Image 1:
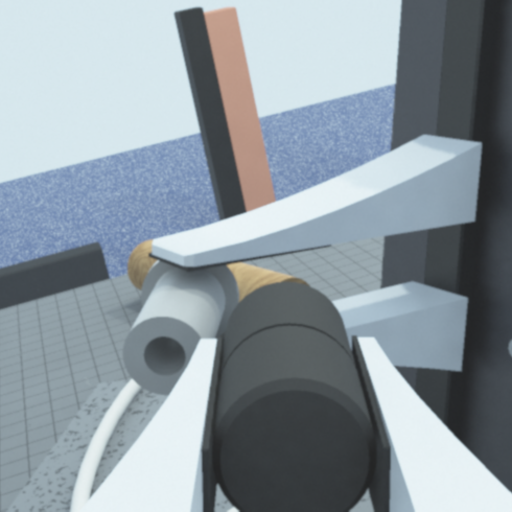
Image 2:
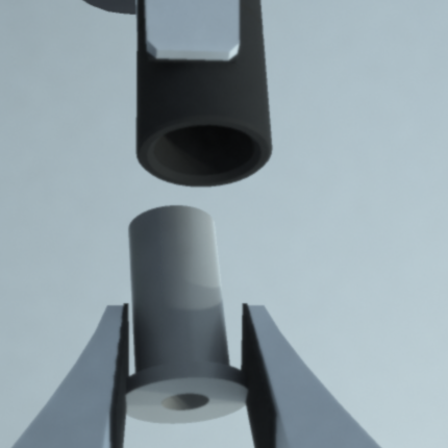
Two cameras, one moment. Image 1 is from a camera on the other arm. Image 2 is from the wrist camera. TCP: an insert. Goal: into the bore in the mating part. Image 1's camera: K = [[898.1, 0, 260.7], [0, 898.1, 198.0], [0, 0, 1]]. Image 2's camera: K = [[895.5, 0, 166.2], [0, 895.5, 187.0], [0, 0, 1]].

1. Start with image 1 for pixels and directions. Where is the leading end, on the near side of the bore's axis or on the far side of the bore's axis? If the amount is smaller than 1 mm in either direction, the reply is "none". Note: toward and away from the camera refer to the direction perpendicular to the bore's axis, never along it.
far side
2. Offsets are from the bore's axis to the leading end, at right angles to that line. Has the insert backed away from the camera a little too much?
Yes
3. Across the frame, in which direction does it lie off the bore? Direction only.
left
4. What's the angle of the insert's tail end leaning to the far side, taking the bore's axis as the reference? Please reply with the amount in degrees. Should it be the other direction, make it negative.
-3
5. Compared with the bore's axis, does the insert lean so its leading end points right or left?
left
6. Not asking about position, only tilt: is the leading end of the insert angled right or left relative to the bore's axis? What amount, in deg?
left, 4°
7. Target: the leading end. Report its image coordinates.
(164, 356)
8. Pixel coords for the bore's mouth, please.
(285, 338)
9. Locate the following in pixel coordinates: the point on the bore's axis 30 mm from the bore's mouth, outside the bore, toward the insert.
(280, 278)
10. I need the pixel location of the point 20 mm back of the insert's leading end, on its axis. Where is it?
(186, 305)
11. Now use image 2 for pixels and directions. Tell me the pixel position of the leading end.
(171, 228)
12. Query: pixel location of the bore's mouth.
(204, 155)
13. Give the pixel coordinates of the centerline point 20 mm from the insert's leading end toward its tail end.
(182, 365)
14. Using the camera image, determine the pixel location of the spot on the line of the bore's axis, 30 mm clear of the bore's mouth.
(212, 398)
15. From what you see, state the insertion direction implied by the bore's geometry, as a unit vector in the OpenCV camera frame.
[-0.01, -0.88, 0.48]
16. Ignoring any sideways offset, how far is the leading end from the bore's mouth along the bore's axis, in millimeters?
2 mm
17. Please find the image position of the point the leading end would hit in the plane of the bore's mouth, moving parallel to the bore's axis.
(171, 218)
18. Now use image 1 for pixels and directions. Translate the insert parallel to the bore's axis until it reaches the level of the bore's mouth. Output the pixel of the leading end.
(163, 360)
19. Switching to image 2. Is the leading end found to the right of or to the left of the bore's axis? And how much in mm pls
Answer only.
left, 4 mm
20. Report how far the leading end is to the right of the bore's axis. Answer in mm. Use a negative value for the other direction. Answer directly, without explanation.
-4
